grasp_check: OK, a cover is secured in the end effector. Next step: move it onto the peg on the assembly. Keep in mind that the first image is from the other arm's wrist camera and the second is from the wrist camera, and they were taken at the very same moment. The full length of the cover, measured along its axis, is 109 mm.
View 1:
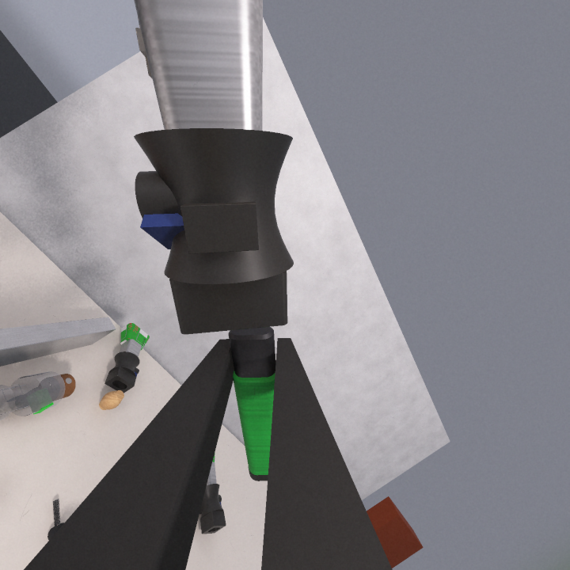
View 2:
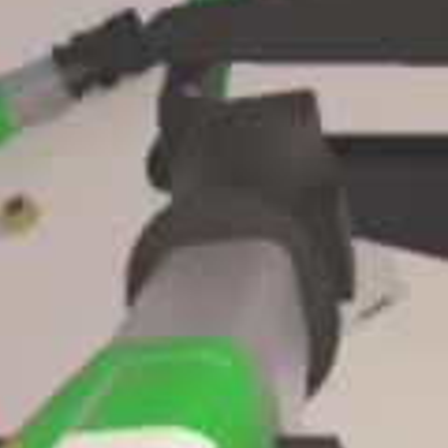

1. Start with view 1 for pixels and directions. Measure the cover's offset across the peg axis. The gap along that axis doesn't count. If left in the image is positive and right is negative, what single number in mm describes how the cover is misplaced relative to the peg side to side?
+4.1 mm

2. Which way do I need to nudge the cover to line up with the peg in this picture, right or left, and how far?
Right, 4.1 mm

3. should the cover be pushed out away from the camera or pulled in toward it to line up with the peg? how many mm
pushed out away from the camera, 16.4 mm

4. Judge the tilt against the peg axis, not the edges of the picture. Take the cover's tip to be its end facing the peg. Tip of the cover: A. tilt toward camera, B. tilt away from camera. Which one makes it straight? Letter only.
B

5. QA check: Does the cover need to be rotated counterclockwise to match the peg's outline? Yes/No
No
